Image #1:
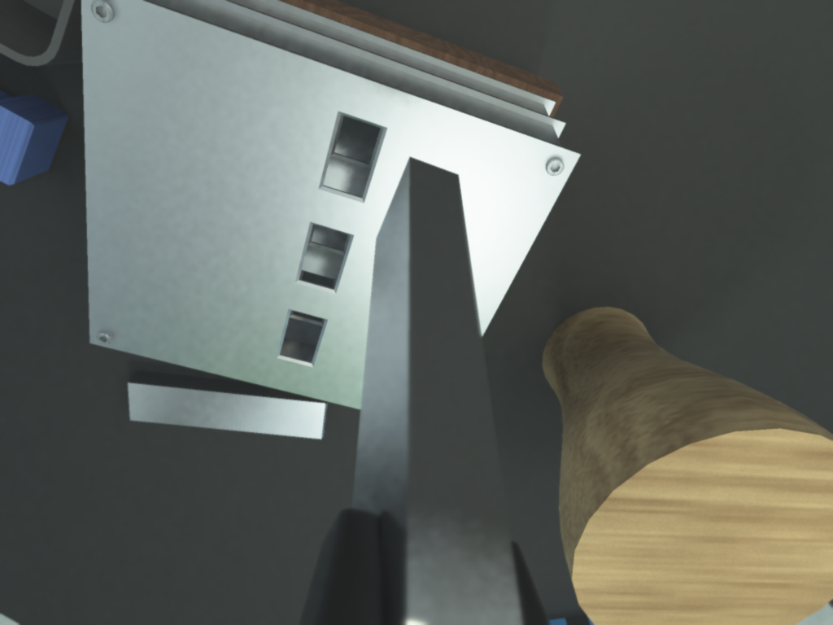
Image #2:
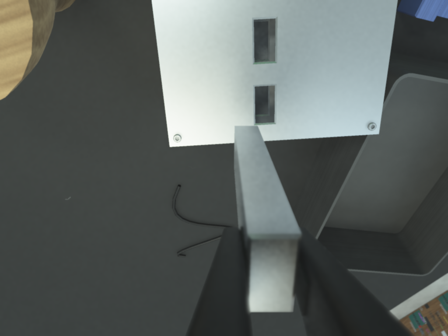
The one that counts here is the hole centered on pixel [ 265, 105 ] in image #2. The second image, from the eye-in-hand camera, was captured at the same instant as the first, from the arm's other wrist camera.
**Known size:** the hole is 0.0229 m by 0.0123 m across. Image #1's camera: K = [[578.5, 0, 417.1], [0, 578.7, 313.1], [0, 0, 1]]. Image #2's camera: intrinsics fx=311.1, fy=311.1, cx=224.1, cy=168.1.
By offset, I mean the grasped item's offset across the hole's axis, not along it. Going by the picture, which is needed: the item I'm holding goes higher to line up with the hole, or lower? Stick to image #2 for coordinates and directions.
higher
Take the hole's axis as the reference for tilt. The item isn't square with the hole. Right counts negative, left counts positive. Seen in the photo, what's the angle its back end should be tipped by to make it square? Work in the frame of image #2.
-2°
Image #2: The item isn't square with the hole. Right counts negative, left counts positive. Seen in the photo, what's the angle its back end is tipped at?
2°
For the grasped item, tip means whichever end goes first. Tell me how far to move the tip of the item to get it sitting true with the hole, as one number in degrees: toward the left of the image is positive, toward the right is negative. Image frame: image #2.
2°
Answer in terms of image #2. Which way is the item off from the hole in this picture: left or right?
left
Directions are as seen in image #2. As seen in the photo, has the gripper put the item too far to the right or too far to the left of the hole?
It has put it too far to the left.
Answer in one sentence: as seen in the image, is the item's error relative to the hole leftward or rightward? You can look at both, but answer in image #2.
Its error is leftward.
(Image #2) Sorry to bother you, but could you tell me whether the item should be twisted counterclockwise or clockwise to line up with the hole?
Counterclockwise
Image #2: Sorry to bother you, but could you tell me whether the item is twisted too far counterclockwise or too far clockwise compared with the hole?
Clockwise
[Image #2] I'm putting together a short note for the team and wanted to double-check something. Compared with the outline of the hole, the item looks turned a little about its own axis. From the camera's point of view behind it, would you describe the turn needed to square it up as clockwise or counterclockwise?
Counterclockwise
